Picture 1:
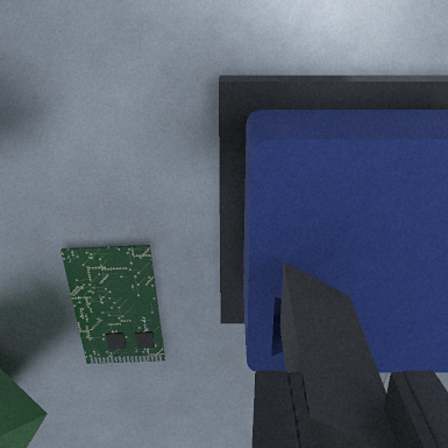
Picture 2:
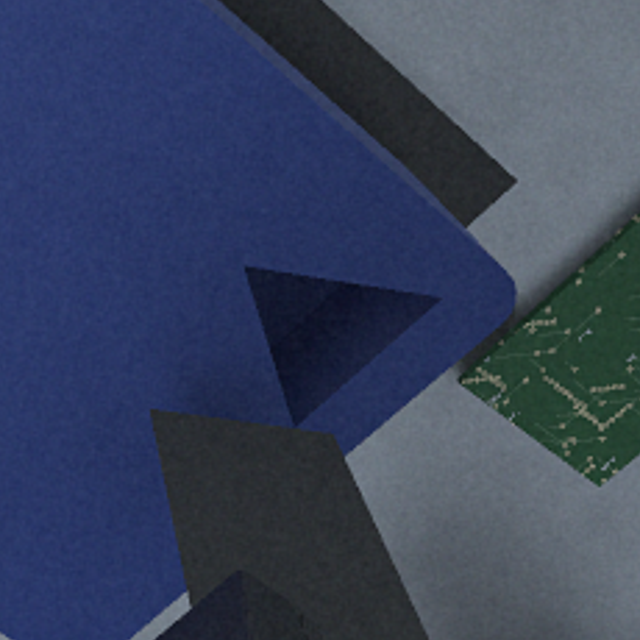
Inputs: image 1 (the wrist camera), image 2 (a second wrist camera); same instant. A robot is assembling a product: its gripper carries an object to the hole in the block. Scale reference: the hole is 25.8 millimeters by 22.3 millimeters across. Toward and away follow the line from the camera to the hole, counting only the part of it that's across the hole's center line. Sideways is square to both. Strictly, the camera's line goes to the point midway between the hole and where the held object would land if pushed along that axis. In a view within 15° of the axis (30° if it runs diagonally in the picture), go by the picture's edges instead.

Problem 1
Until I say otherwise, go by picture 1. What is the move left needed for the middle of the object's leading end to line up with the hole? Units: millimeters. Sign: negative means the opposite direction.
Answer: 5.2

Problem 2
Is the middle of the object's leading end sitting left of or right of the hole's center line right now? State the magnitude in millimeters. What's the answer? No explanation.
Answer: 5.2 mm right

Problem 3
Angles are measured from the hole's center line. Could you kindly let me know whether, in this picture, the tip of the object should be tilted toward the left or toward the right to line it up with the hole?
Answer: The tip should be tilted toward the left.

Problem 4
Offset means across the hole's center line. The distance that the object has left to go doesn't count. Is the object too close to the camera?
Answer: Yes.

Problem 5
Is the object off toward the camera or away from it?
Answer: toward

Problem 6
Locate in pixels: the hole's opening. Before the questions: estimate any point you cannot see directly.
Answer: [295, 327]

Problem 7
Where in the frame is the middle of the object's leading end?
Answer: [304, 294]

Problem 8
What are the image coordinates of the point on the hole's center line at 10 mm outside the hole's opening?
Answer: [300, 351]

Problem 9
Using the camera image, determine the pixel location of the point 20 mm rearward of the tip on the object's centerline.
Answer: [315, 345]

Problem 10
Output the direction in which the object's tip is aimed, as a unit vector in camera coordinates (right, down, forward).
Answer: [0.03, -0.36, 0.93]

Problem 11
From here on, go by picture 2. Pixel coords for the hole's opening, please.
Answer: [326, 332]

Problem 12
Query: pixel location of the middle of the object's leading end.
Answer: [227, 464]

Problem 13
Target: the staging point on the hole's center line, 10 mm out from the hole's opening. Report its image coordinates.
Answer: [350, 377]

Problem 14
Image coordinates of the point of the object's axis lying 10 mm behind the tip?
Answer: [245, 522]

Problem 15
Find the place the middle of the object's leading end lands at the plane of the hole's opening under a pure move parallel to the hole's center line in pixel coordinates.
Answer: [217, 427]

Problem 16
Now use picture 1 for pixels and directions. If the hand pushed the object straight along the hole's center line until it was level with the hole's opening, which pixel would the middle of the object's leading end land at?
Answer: [300, 279]
